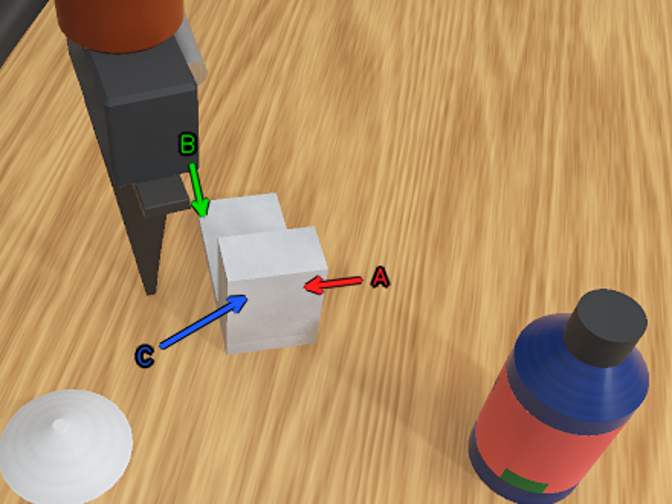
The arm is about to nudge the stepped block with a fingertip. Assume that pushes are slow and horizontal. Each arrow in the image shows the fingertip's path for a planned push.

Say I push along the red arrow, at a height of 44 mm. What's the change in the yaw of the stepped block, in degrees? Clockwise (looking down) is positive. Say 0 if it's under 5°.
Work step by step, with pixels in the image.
The push goes from (359, 280) to (307, 286).
In the image, it goes mostly left.
The center of mass is at (262, 279). Projected to the push's height, it's at (263, 256).
The push's line passes below the center of mass.
Pushing left, below the center of mass, turns it clockwise.
Answer: 9
